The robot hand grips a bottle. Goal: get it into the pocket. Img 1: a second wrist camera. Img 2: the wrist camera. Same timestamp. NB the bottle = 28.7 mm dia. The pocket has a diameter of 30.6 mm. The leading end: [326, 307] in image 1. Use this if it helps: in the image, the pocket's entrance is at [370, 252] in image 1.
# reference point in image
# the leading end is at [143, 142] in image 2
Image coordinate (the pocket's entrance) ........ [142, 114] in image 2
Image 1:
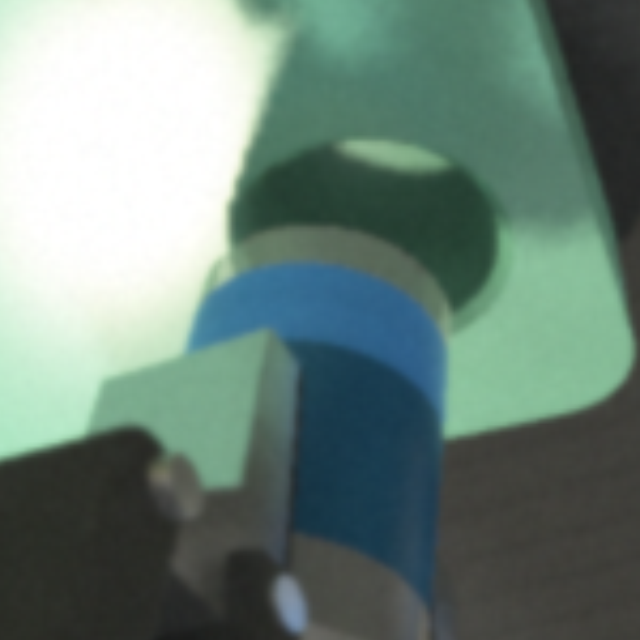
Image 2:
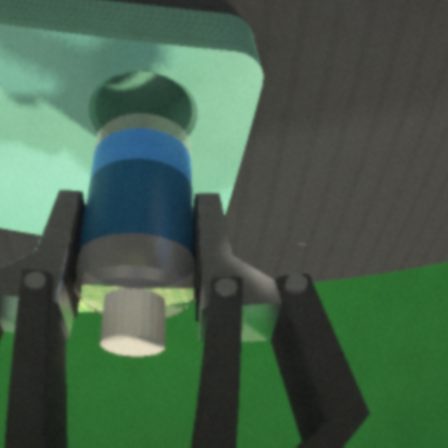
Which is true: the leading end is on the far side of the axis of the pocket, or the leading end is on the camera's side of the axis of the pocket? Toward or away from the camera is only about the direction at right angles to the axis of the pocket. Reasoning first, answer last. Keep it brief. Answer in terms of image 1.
Image 1: leading end at [326, 307], pocket at [370, 252]
Image 2: leading end at [143, 142], pocket at [142, 114]
Let g be the gap along the axis, d the offset away from image 1's camera, and s the offset to the right in image 1
s ≈ -4.7 mm
In image 1 it looks 6.7 mm out along the axis: 0.65 g + 0.76 d + 0.02 s = 6.7
In image 2 it looks 0.8 mm across the axis (right is positive): 0.92 d + 0.4 s = 0.8
Solving: g = 7.0 mm, d = 2.9 mm
So: far side
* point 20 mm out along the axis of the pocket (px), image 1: [363, 371]
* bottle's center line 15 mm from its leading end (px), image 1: [310, 402]
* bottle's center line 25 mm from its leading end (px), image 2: [139, 207]
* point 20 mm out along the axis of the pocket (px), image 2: [139, 159]
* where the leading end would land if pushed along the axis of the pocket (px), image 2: [144, 127]
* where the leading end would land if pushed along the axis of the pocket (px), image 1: [329, 267]
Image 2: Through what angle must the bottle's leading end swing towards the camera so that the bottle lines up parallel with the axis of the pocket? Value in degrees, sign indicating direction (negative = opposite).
-3
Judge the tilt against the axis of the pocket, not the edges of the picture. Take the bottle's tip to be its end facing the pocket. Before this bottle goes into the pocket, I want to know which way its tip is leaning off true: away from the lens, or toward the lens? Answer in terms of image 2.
Toward the lens
